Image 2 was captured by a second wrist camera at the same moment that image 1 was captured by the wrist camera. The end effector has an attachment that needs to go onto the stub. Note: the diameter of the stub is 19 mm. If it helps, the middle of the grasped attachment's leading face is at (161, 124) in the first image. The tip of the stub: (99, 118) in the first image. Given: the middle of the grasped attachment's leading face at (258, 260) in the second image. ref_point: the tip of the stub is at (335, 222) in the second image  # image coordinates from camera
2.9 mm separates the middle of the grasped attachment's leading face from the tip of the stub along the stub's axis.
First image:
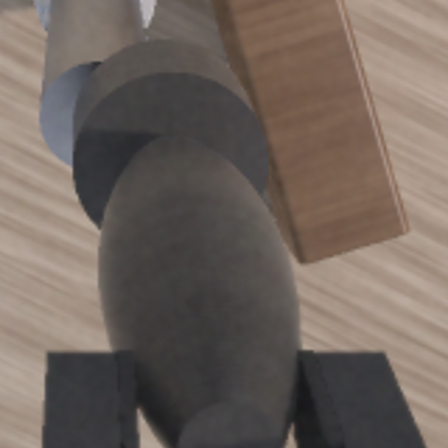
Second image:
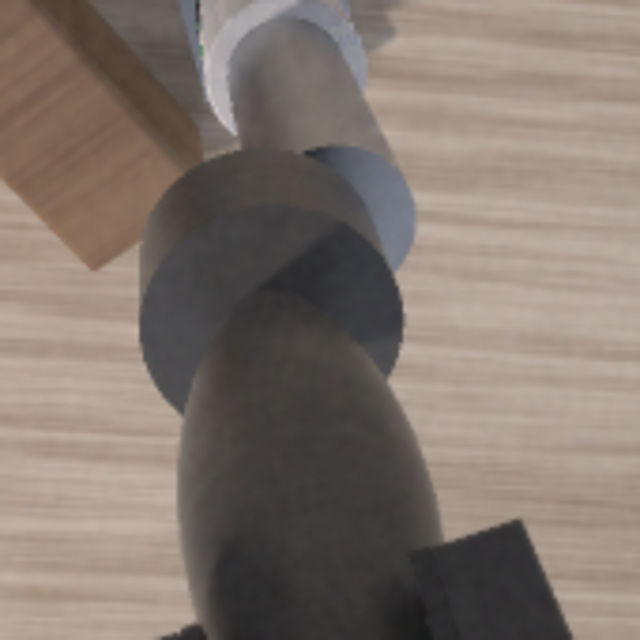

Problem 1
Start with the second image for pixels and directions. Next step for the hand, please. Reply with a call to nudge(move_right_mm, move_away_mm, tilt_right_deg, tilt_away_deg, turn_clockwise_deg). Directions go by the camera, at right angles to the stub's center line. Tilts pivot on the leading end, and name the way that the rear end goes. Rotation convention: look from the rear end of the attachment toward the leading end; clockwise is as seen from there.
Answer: nudge(9.6, -1.1, 0, -3, 0)
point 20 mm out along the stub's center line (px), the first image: (101, 171)
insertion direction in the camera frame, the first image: [0.00, -0.28, 0.96]
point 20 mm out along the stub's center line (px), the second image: (357, 289)
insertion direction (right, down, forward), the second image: [0.00, -0.28, 0.96]
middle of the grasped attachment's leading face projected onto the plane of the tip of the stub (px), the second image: (257, 251)
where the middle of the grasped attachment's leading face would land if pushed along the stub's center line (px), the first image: (160, 118)
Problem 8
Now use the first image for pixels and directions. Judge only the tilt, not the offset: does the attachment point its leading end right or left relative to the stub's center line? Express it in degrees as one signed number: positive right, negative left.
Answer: -1
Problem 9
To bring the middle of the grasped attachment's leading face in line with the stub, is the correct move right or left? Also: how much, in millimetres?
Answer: left, 9.6 mm
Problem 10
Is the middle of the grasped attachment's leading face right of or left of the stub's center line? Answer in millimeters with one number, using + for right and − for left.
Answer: 9.6
